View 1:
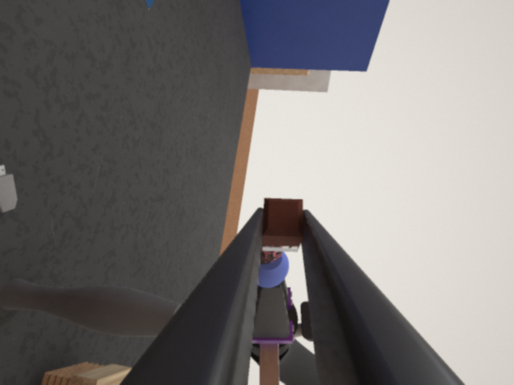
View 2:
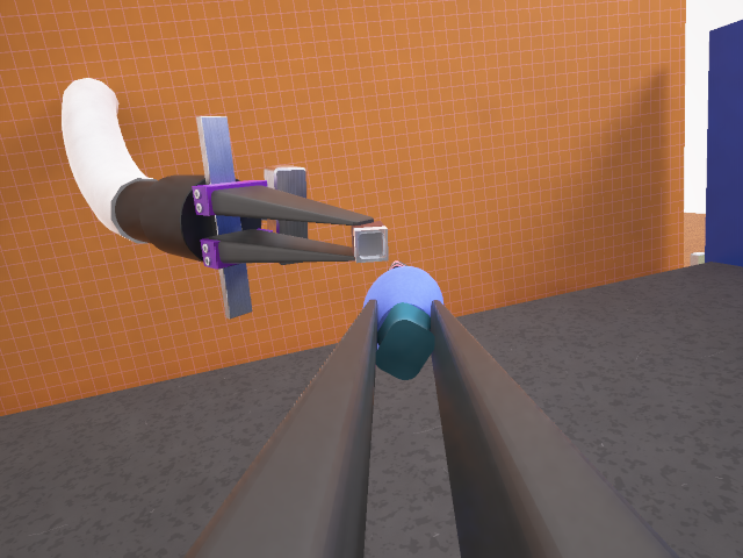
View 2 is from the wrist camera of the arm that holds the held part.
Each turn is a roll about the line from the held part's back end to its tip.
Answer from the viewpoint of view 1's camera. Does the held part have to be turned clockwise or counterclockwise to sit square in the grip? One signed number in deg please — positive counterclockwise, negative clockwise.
-29
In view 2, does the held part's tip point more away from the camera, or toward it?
Away
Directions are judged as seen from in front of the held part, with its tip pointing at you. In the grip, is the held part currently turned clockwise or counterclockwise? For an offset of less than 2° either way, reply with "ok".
Counterclockwise
